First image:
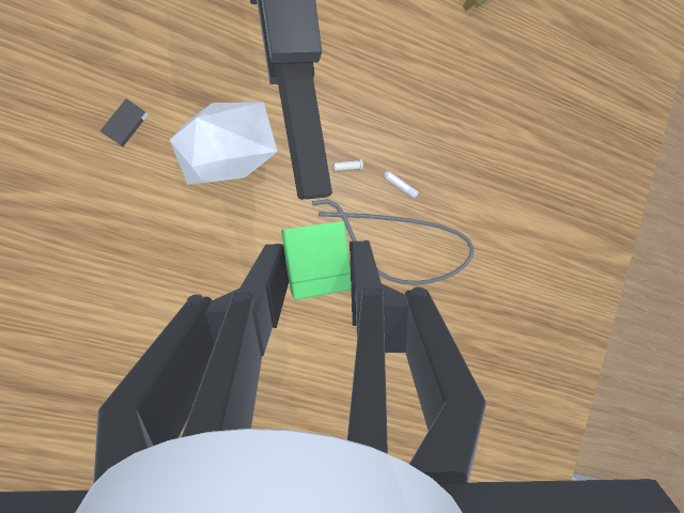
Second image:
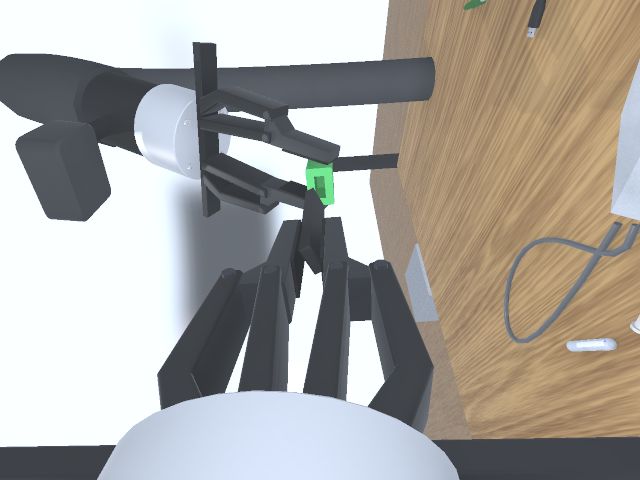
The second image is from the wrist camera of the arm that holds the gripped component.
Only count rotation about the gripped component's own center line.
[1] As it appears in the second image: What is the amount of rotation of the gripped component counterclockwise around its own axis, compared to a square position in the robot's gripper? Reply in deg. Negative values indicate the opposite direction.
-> 24
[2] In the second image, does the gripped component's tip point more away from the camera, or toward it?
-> away
